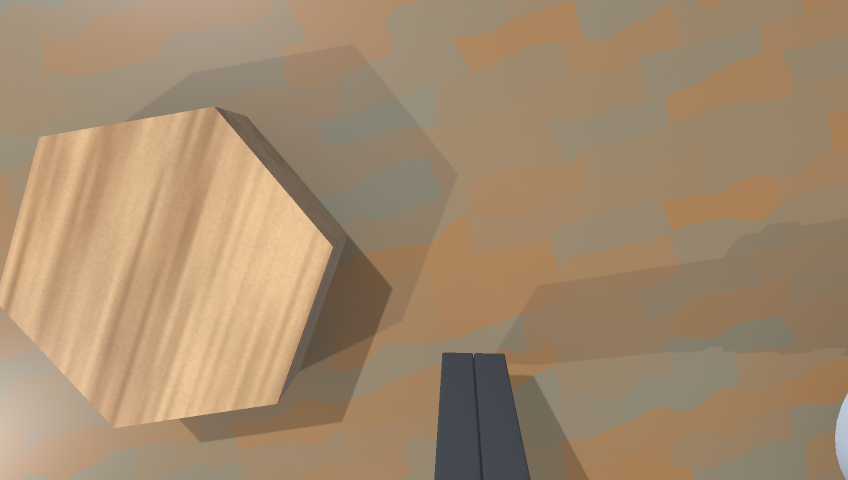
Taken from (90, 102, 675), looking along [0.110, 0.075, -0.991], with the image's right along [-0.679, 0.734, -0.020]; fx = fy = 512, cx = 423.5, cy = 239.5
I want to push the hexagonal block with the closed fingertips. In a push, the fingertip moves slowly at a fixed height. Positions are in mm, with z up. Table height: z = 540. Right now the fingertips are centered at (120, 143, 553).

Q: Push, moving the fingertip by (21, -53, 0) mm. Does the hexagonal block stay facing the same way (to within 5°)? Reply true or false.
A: true

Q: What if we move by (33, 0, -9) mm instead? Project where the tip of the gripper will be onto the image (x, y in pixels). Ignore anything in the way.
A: (386, 447)
